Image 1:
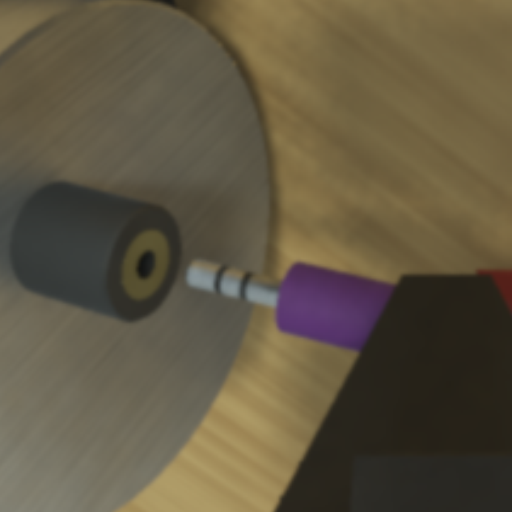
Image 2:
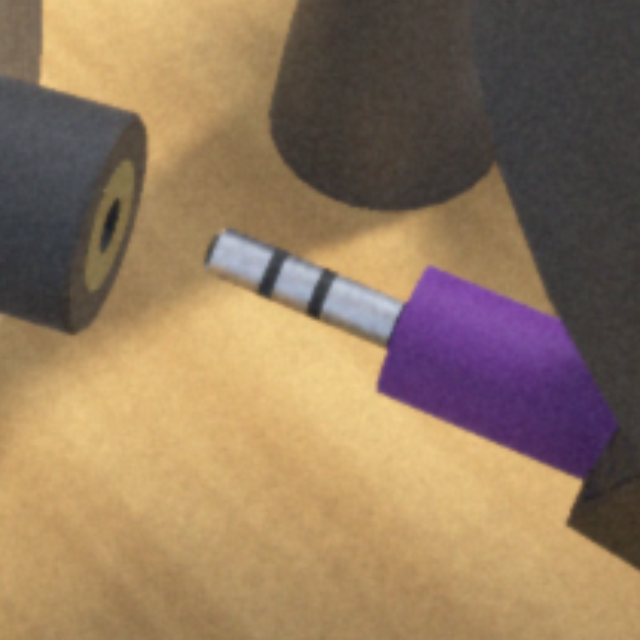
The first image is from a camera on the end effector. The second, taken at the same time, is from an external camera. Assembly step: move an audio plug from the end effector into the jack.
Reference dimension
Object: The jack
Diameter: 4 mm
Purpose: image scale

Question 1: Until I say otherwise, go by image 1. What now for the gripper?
Swing the audio plug's rear end 7° toward the camera, pivoting on its tip. Shift the audio plug 1 mm down in the image. Then slide it straight in.
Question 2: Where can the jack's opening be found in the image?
(146, 264)
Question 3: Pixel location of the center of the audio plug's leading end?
(190, 271)
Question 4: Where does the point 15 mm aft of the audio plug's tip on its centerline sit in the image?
(298, 298)
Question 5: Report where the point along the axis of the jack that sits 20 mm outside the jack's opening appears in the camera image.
(278, 302)
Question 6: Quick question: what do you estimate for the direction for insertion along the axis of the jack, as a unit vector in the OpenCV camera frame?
[-0.92, -0.25, 0.31]
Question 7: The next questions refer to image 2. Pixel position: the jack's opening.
(109, 225)
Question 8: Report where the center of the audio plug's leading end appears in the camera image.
(211, 247)
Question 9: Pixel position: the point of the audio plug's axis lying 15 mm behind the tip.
(417, 334)
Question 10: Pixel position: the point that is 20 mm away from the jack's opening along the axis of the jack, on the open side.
(391, 309)
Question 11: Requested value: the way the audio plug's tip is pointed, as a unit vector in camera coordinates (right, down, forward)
[-0.89, -0.37, 0.27]
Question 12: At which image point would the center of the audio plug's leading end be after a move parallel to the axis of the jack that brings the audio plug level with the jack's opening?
(113, 218)
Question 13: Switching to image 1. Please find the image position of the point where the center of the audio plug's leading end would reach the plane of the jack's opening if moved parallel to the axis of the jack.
(145, 258)
